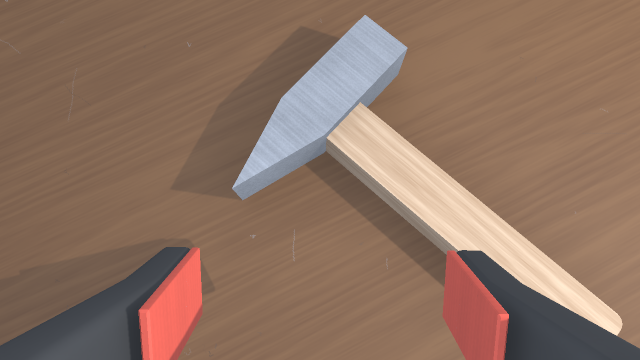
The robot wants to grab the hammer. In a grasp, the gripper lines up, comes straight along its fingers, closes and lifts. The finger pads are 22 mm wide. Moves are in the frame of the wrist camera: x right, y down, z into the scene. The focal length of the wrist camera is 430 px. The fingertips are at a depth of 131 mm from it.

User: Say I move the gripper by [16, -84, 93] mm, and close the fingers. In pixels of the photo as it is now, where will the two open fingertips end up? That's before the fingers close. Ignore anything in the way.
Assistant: [281, 77] and [423, 78]

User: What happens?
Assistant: It's held firmly, and lifts cleanly.
